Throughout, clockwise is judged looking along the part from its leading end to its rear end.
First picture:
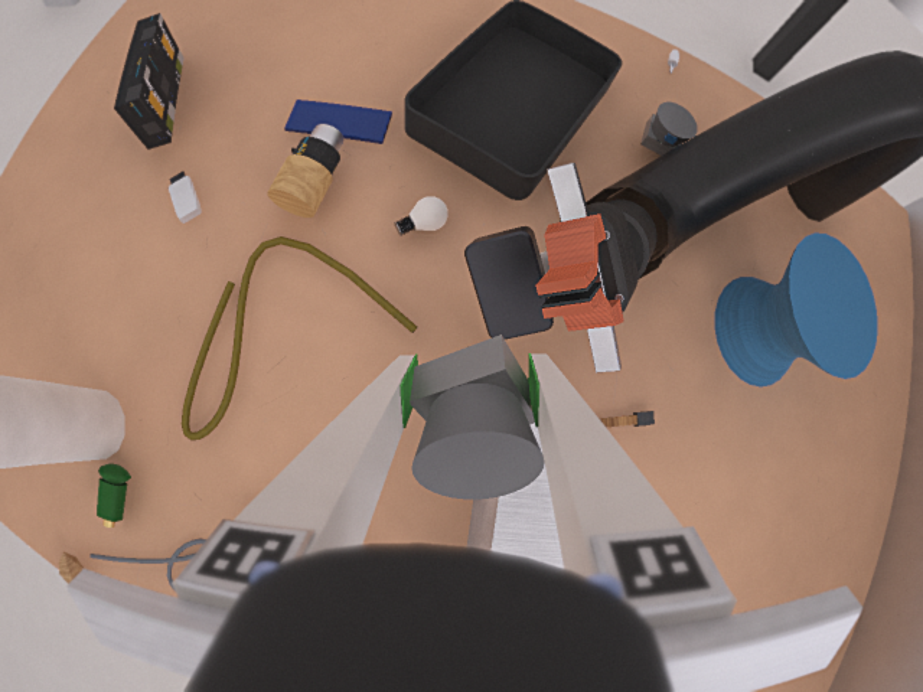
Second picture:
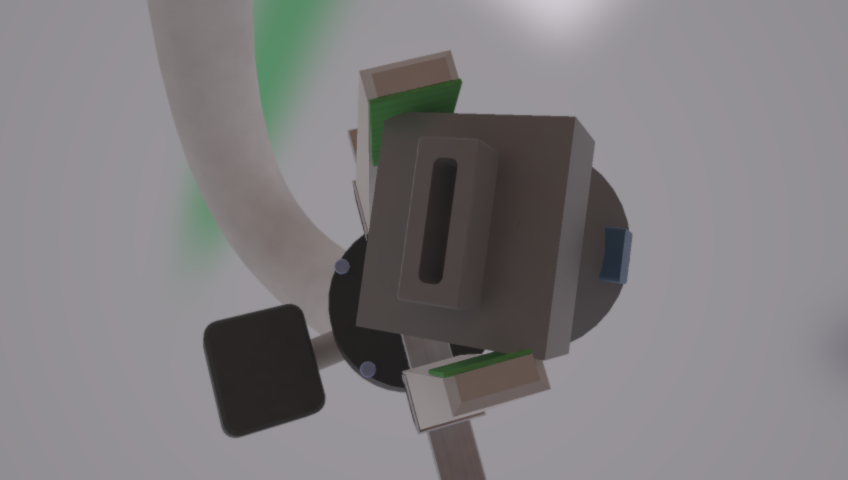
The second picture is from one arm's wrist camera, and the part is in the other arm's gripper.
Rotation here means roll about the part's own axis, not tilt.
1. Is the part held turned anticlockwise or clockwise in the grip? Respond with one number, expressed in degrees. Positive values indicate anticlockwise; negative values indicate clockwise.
-24
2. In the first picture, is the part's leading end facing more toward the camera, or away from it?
Away
